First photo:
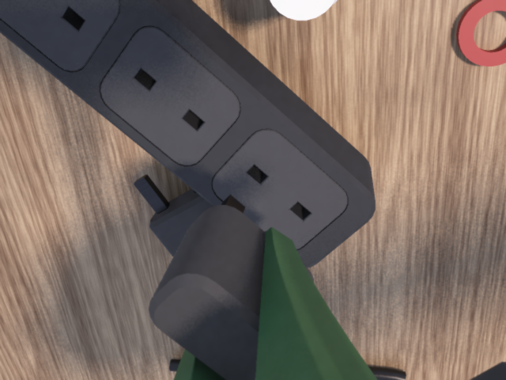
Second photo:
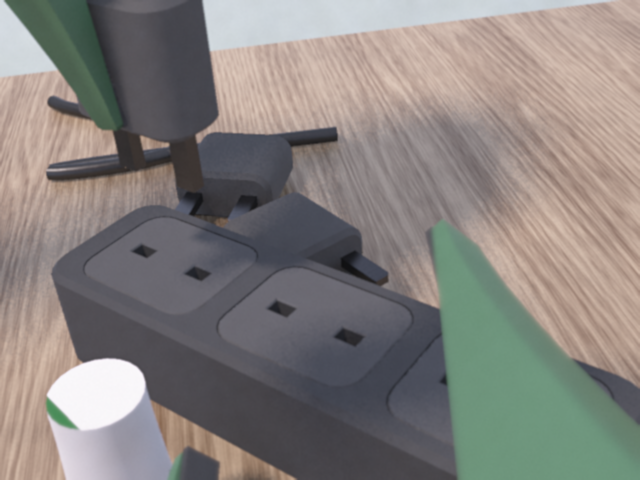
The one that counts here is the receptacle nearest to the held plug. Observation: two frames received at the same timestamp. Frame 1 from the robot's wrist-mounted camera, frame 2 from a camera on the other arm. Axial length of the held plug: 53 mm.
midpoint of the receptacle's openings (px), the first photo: (278, 193)
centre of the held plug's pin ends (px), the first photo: (259, 225)
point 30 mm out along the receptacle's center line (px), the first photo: (268, 235)
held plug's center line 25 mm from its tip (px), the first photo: (247, 271)
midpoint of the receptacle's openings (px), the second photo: (170, 261)
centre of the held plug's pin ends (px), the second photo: (161, 177)
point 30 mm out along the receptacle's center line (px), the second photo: (152, 173)
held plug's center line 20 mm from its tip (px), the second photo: (148, 110)
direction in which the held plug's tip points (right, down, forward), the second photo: [0.06, 0.82, 0.57]
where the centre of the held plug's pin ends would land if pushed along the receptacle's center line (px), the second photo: (179, 267)
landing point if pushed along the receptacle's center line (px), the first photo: (271, 183)

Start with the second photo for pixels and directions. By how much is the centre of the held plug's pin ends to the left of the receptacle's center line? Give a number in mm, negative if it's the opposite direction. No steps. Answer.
-2

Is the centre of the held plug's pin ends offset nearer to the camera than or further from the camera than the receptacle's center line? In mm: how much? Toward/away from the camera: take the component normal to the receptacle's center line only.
4 mm nearer

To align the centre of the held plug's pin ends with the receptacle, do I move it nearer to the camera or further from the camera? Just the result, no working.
further

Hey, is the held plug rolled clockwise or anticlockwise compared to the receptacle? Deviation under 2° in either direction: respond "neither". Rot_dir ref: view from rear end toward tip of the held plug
neither
